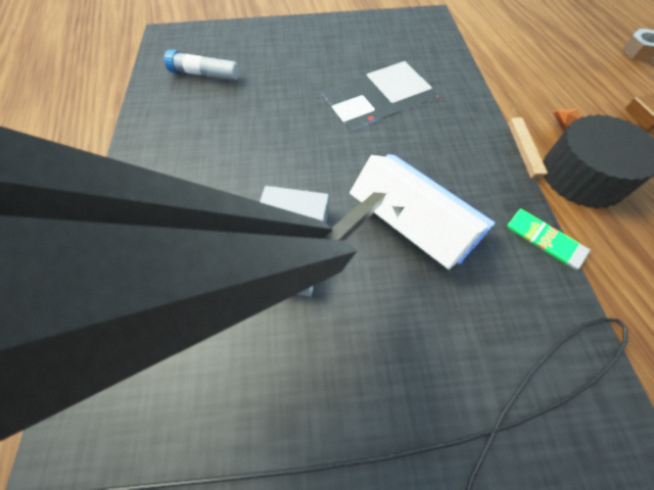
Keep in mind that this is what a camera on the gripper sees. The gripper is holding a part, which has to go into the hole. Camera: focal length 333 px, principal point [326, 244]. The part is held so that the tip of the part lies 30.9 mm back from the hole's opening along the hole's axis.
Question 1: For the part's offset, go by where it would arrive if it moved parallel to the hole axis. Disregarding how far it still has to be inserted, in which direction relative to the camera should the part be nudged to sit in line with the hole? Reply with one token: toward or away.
away

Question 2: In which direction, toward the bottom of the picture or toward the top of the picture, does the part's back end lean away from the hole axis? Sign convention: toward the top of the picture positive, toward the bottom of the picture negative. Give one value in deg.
-21

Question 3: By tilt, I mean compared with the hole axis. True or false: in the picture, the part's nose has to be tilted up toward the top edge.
False

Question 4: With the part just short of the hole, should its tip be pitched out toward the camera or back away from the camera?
Back away from the camera

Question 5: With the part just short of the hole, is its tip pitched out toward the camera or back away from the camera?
Out toward the camera

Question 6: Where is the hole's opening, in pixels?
[397, 210]

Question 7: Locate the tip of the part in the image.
[381, 195]

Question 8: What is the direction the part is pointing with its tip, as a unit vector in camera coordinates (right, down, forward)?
[0.55, -0.51, 0.67]

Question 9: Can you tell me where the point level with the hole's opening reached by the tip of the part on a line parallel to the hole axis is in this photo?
[403, 193]

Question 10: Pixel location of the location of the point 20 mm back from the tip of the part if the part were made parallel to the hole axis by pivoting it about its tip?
[362, 197]

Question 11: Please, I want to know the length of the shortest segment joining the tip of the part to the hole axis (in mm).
10.0
